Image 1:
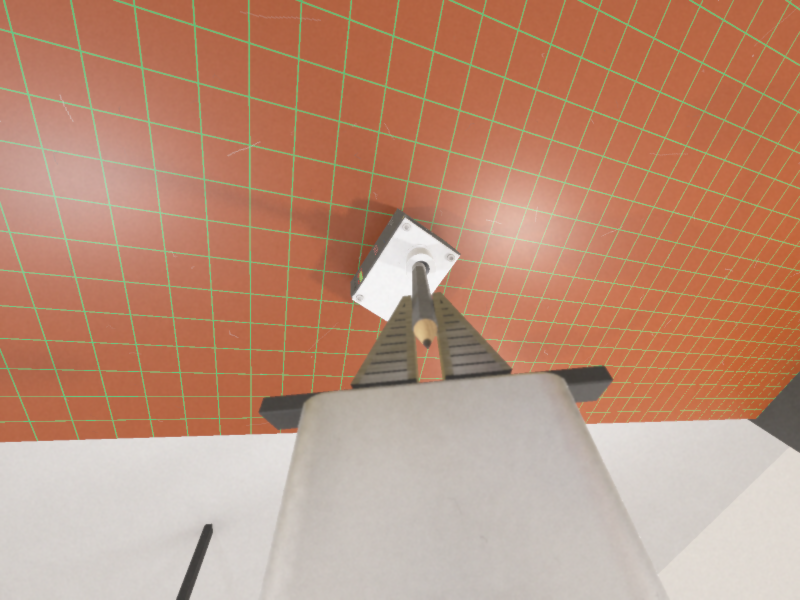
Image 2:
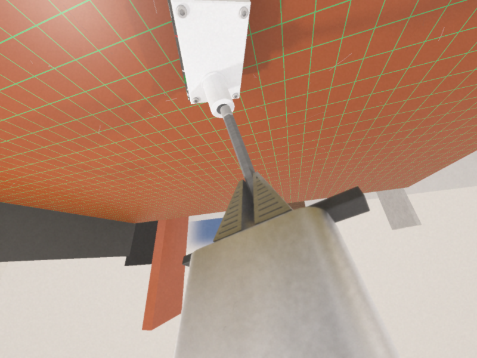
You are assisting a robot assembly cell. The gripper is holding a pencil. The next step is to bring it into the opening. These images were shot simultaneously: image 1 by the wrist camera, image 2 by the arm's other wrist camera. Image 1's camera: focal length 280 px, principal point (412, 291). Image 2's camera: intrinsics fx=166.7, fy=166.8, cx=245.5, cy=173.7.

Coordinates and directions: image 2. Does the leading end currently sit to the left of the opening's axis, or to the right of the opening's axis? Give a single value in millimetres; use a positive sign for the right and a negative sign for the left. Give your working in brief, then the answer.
Leading end at (224, 108), opening at (223, 109)
Gap along the axis ≈ 0.2 mm
Pushed straight in, it lands at (224, 108)
Its miss has a component of 1.9 px to the right
Scale that way ≈ 1.04 px/mm
Offset = 1.9 / 1.04 = 1.8 mm
So: 1.8
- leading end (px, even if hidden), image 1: (418, 268)
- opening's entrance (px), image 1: (421, 269)
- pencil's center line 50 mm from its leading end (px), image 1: (420, 287)
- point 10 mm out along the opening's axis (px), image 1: (421, 272)
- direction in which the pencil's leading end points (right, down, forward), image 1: [0.00, -0.29, 0.96]
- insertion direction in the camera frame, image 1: [0.00, -0.29, 0.96]
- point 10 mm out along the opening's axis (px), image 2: (225, 116)
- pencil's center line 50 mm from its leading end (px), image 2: (240, 151)
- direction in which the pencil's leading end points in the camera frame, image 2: [-0.32, -0.87, 0.37]
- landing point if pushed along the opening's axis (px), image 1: (418, 268)
